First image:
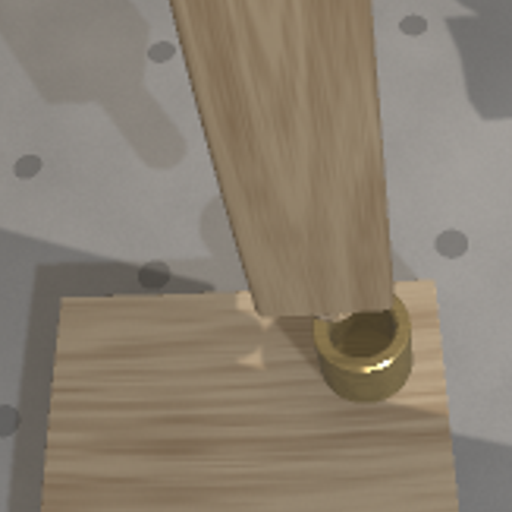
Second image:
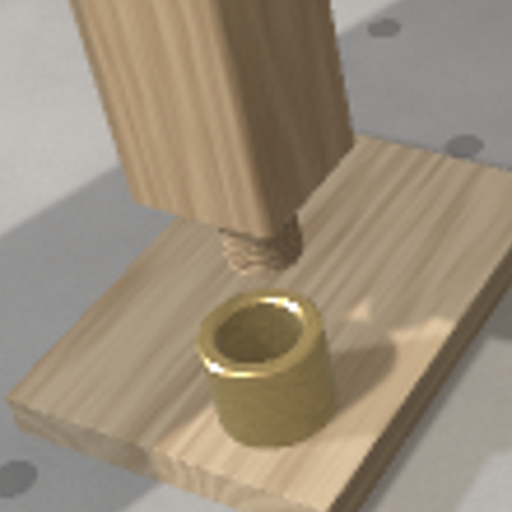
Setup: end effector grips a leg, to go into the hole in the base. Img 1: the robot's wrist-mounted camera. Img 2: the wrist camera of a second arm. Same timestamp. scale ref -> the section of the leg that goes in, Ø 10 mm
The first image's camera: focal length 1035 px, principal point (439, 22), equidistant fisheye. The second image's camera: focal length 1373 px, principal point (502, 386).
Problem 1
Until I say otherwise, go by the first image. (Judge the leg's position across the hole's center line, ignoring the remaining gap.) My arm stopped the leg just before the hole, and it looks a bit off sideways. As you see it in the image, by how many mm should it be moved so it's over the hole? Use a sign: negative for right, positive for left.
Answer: -4.1 mm
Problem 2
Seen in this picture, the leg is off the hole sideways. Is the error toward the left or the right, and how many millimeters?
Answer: Toward the left, 4.1 mm
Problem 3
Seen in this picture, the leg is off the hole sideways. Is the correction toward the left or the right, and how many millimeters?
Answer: Toward the right, 4.1 mm
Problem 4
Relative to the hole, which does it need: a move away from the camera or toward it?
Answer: toward
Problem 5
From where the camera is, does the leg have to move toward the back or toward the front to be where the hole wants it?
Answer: front
